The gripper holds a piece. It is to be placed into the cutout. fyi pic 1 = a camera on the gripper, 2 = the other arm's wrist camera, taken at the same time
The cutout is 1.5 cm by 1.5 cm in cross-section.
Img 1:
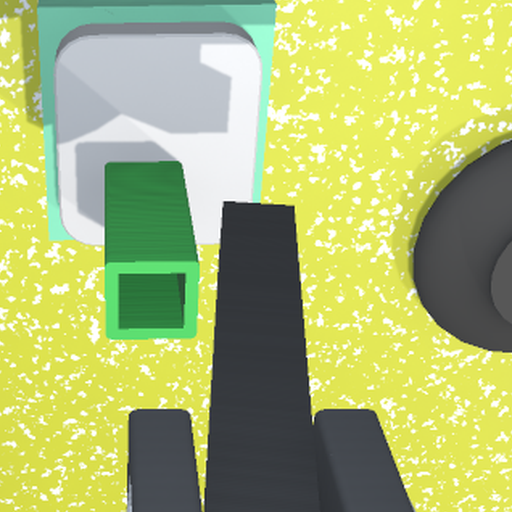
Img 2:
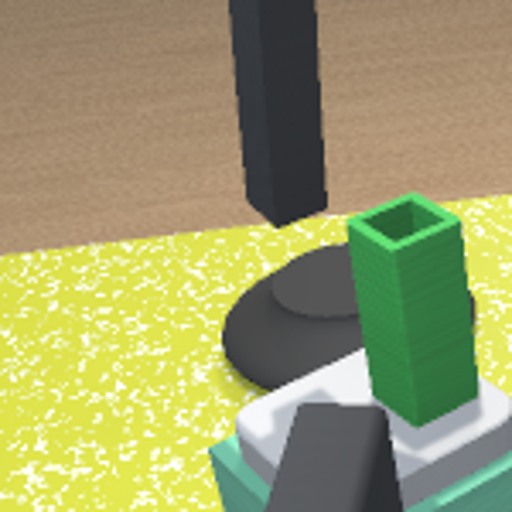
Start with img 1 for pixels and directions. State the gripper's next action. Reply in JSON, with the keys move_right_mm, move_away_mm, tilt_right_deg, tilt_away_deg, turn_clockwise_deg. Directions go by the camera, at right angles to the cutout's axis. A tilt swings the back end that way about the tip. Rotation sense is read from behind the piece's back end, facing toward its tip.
{"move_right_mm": -25.0, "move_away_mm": 15.1, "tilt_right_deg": 8, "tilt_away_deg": 2, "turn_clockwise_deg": -1}
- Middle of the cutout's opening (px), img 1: (151, 301)
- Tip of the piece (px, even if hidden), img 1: (255, 231)
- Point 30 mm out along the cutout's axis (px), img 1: (158, 386)
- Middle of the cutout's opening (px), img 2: (403, 220)
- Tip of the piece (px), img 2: (287, 208)
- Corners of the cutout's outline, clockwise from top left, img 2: (360, 220), (410, 199), (446, 220), (395, 242)
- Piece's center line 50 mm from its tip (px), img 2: (273, 25)
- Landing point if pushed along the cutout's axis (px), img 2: (288, 217)
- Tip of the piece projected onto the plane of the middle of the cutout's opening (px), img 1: (253, 225)
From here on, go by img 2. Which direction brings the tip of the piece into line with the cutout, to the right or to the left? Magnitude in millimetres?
Right, 27.5 mm
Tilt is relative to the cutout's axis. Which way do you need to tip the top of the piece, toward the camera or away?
away
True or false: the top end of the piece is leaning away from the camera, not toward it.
False
